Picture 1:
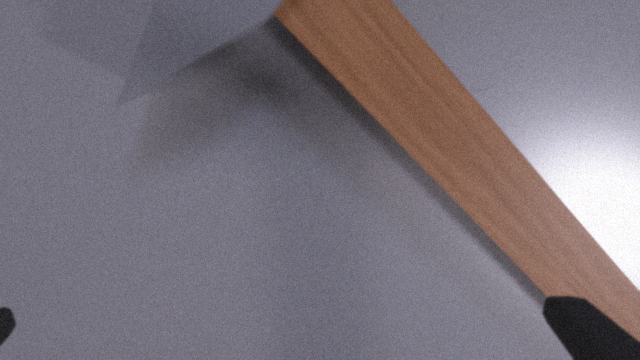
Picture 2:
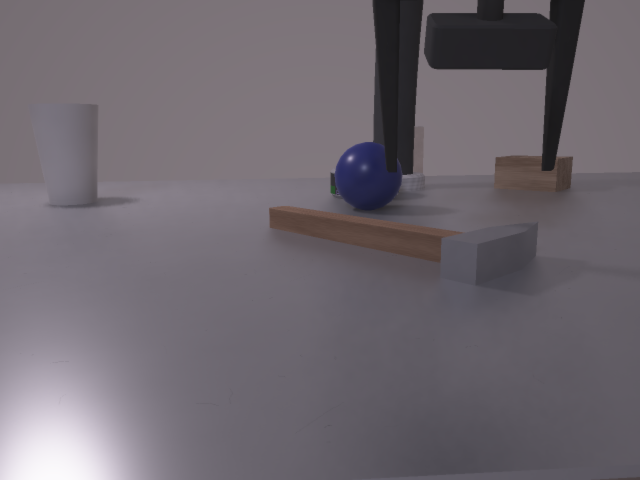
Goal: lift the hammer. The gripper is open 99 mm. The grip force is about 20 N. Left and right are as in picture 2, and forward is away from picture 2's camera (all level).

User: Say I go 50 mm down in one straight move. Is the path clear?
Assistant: No
